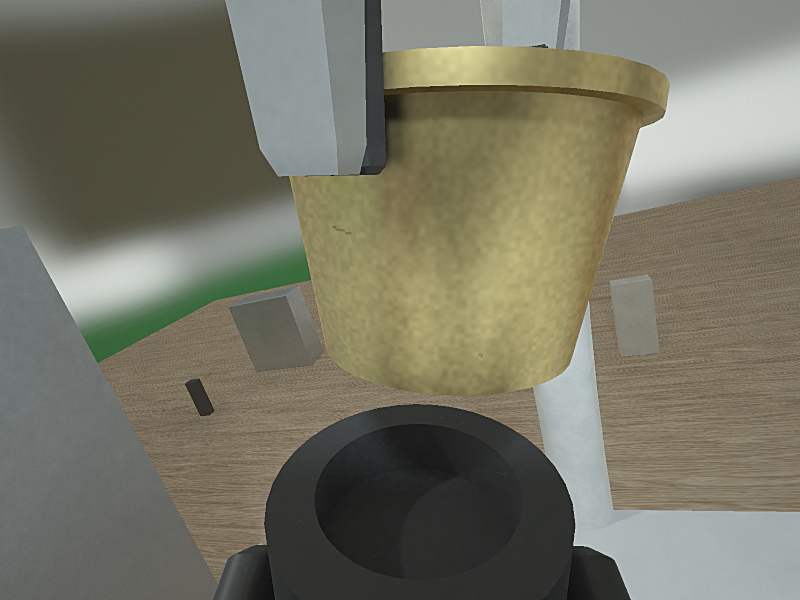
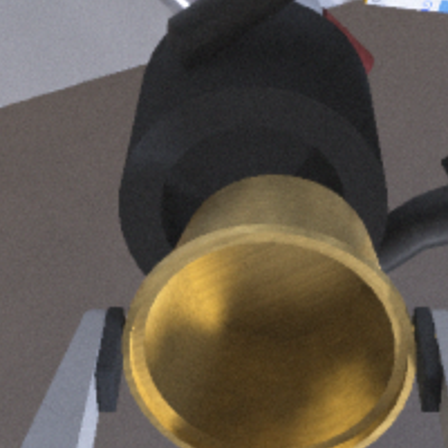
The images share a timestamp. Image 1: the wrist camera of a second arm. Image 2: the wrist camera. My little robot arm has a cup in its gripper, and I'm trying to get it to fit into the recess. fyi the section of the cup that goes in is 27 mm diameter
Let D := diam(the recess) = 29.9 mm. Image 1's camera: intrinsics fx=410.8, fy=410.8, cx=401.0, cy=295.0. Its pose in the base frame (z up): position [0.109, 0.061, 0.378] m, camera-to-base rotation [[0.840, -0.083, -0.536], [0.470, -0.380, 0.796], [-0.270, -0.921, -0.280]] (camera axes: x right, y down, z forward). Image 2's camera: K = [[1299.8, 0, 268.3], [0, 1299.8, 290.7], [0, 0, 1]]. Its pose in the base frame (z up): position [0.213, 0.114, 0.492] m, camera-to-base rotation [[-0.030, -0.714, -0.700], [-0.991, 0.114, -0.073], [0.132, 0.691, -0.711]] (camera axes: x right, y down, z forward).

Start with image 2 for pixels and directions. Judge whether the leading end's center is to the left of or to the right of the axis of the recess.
right

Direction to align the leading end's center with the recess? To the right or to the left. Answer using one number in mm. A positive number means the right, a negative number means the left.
-4

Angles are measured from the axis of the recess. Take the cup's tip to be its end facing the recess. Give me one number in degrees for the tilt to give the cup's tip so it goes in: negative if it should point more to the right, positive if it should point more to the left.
+3°

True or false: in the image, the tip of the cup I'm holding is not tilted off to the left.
True

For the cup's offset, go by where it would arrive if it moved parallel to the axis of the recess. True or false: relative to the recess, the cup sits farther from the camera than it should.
False

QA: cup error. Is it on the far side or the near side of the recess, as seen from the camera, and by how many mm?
Near side, 6 mm

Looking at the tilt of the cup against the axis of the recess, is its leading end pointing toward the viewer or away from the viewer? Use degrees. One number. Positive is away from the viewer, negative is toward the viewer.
0

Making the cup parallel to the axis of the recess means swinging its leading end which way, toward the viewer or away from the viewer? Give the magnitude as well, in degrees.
0°

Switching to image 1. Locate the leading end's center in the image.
(445, 338)

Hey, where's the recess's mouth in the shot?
(417, 483)

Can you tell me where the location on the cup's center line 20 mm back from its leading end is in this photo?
(450, 154)

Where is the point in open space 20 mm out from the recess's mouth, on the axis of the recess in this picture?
(415, 359)

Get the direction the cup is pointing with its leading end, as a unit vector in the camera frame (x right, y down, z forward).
[0.00, 0.97, 0.25]

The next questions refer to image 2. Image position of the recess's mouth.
(253, 211)

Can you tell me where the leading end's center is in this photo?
(276, 260)

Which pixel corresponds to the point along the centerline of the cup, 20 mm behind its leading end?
(269, 340)

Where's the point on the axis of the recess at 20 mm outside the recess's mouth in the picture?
(251, 277)

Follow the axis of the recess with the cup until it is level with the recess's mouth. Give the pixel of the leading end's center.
(275, 177)

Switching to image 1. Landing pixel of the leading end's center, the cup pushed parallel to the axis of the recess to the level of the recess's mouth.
(443, 517)

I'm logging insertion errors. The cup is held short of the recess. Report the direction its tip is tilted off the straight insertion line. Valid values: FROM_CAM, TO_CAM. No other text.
TO_CAM

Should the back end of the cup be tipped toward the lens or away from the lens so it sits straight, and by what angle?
Toward the lens, 2°

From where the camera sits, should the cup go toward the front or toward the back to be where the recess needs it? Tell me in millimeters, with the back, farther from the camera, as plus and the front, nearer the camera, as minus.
+6 mm

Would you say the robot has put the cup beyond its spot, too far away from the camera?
No

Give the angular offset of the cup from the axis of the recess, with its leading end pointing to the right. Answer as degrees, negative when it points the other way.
-1

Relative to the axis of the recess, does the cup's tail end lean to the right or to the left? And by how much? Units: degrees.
right, 1°
